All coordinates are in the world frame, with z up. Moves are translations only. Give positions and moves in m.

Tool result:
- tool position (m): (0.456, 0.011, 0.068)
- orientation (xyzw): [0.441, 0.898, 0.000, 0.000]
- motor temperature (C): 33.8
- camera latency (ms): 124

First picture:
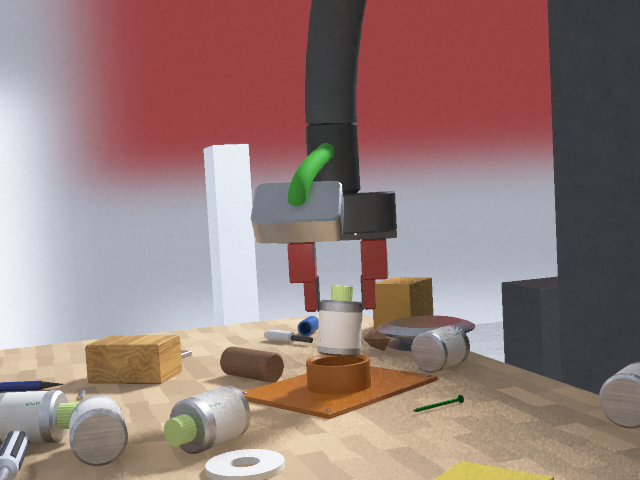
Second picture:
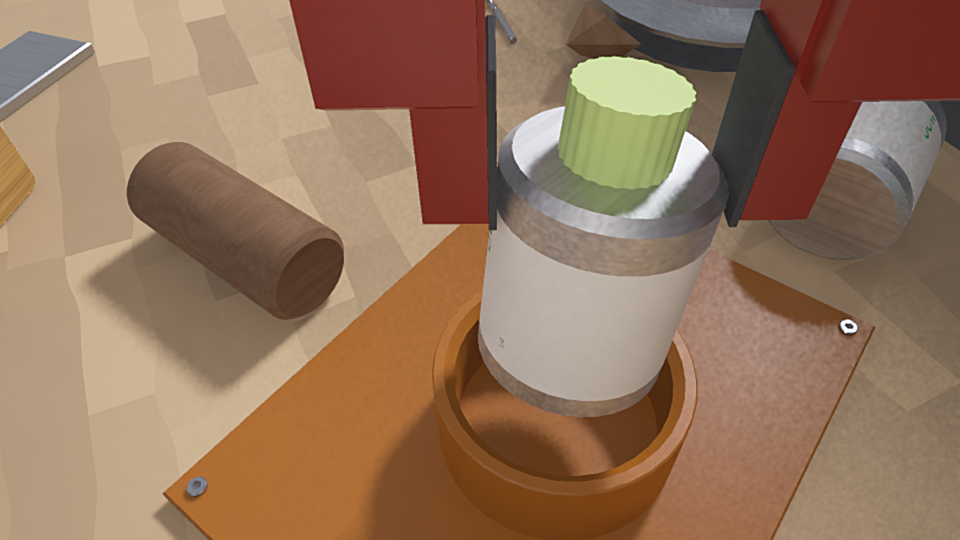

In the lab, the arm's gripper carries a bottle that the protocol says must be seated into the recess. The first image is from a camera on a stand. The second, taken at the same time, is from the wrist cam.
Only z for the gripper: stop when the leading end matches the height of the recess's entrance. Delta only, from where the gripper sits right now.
(0.000, 0.000, -0.004)
